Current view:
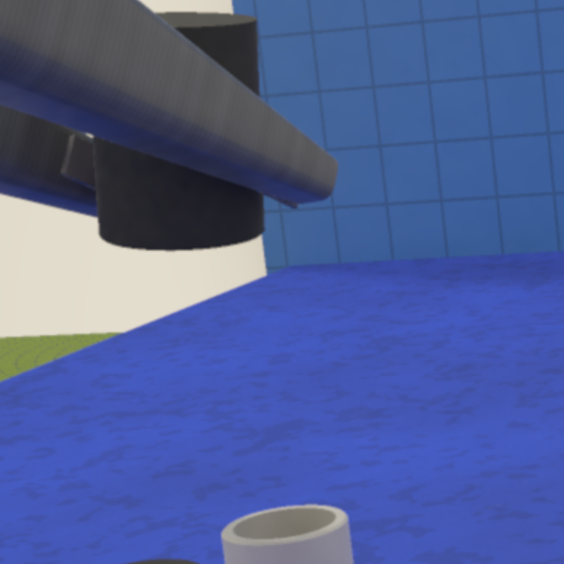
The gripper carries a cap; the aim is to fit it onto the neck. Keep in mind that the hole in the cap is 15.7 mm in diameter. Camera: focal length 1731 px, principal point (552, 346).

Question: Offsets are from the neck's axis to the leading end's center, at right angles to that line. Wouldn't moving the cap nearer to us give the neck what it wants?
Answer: Yes
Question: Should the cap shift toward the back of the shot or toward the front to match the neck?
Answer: Toward the front
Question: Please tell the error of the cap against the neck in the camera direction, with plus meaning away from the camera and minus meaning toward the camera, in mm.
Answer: +8 mm
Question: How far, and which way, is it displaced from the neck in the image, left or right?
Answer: 7 mm left
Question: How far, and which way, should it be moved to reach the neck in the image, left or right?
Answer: 7 mm right
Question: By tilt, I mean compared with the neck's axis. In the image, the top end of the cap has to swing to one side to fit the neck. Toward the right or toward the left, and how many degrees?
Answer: Toward the left, 5°
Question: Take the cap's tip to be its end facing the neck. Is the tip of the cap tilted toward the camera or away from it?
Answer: away
